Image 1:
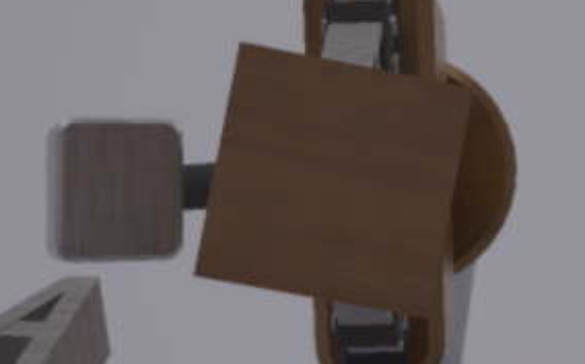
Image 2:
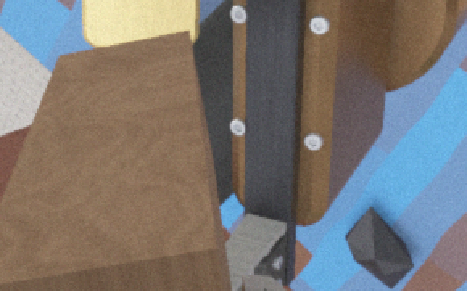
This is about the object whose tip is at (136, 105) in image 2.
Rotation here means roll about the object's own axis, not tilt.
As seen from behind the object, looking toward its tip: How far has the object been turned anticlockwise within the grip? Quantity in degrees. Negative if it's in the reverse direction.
+13

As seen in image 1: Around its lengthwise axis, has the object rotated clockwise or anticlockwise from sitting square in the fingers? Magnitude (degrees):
clockwise, 13°

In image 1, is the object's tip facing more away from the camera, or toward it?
toward

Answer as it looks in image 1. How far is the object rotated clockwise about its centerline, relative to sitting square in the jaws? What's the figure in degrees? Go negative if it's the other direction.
+13
